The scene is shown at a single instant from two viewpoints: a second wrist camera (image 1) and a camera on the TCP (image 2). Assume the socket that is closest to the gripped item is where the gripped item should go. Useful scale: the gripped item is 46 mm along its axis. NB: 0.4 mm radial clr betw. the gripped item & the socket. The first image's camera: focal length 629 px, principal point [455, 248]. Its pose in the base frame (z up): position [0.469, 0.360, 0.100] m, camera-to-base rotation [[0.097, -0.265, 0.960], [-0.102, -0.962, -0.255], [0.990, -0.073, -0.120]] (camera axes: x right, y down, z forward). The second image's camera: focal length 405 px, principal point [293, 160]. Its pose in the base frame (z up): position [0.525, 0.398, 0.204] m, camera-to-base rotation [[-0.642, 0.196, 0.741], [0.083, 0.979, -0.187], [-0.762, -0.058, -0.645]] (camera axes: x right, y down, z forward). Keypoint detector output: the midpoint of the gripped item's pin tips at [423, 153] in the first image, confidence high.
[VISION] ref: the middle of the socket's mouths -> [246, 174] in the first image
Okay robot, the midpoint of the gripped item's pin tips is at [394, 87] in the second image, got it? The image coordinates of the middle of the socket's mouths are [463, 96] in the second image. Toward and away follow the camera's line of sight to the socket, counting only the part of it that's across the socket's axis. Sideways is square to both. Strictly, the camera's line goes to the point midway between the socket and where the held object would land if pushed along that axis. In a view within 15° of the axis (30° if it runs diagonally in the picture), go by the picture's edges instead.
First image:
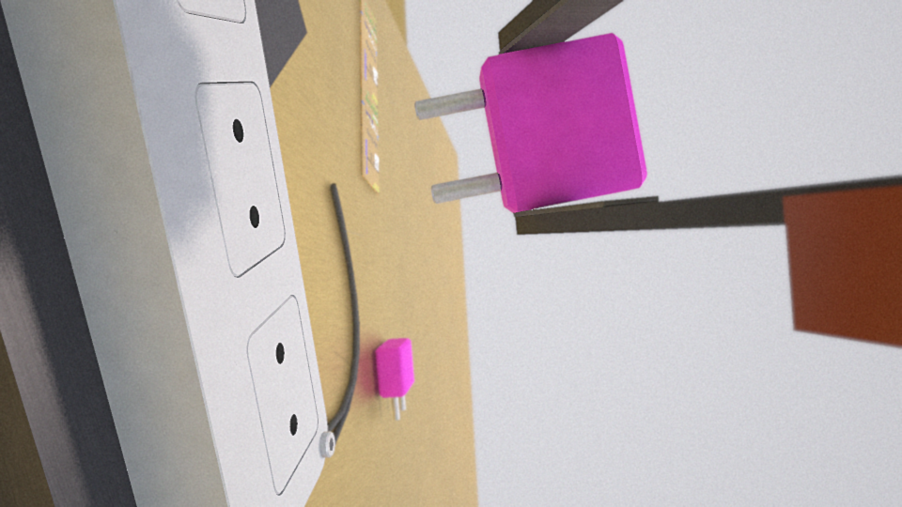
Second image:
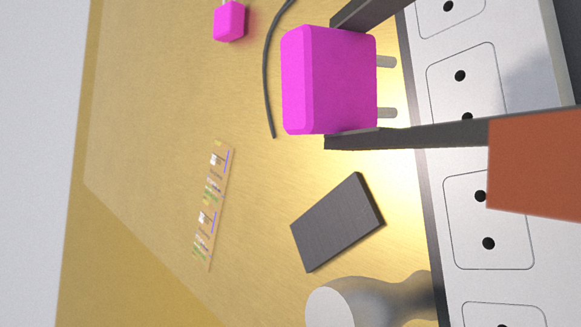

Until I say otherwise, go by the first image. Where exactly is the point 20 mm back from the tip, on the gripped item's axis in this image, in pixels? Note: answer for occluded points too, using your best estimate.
[511, 136]

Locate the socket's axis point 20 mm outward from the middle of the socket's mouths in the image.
[334, 166]

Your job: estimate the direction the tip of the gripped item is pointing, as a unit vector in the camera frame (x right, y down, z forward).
[-0.98, 0.19, 0.00]

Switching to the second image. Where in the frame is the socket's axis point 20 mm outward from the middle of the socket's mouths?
[438, 88]

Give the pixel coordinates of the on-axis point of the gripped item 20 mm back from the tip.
[354, 85]

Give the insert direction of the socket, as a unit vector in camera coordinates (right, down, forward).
[0.76, 0.06, 0.64]

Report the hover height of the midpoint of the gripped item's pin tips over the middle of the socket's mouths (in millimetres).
38

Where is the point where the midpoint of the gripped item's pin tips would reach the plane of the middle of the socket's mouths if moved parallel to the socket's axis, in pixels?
[446, 102]

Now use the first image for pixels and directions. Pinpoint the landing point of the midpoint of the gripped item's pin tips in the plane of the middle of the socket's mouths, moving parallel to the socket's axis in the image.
[260, 168]

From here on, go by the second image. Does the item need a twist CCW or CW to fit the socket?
It needs a 13° twist CCW.

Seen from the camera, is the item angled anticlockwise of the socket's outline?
No

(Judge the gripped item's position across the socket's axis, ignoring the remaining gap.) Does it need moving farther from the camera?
No.

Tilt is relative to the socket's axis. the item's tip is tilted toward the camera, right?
yes

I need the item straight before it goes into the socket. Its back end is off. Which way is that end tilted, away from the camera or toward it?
Away from the camera.

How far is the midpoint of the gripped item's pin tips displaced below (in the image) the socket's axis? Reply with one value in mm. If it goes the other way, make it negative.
5

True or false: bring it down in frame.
False

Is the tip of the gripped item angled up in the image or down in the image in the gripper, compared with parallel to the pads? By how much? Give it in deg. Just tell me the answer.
5° up

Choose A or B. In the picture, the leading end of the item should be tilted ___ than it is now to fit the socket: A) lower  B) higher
A

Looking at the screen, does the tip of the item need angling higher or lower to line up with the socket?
Lower

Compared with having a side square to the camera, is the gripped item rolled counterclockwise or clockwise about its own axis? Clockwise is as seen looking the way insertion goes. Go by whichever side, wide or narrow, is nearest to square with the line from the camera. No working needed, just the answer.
counterclockwise

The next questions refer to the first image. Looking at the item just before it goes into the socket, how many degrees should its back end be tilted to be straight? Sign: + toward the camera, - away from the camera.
+8°

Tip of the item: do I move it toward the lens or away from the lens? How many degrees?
Away from the lens, 8°
